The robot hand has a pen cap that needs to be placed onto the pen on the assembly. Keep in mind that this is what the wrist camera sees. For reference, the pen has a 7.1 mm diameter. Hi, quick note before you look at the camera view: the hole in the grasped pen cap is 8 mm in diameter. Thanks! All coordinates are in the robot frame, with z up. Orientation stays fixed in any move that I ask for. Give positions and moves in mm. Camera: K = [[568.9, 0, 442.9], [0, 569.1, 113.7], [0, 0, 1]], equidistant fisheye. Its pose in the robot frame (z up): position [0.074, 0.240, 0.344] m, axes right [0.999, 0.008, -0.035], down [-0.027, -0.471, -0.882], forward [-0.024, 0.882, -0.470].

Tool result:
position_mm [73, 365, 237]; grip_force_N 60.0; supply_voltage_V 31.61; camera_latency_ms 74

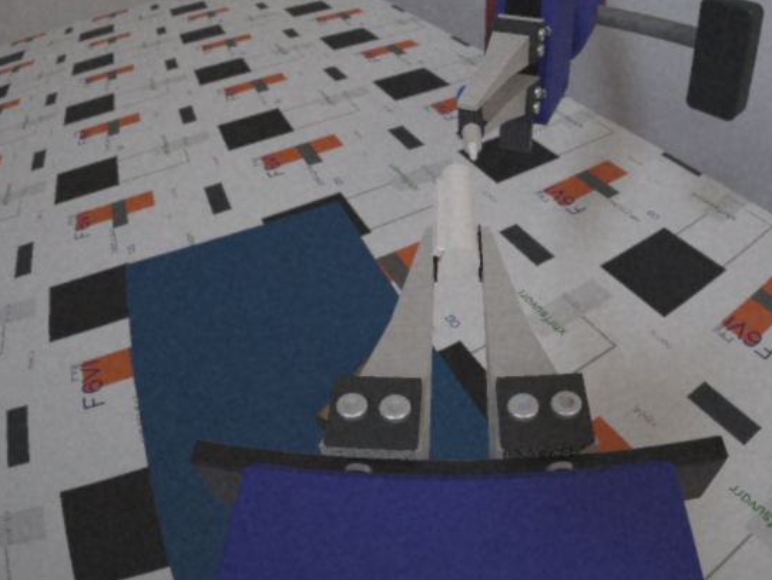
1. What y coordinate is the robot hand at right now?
365
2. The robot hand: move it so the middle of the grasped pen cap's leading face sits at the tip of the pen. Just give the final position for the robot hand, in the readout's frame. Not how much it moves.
[79, 373, 240]
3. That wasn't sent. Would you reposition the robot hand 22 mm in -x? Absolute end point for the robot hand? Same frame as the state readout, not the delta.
[51, 365, 237]
